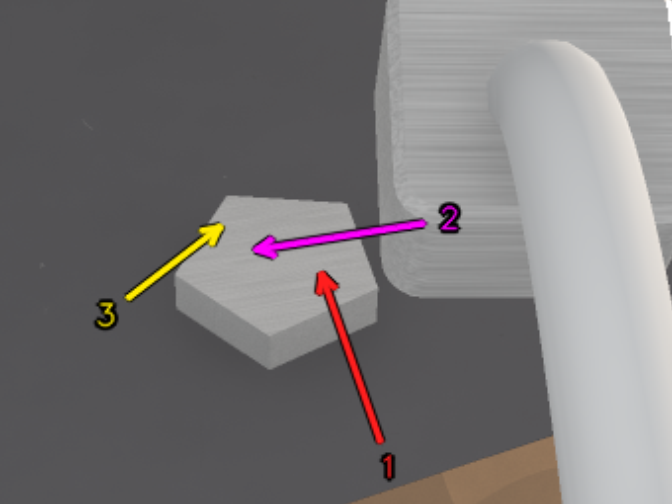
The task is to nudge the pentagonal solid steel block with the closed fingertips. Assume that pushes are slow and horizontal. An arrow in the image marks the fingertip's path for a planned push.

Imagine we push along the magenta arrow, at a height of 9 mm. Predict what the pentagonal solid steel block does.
It slides, and turns counterclockwise by about 35° (seen from above).
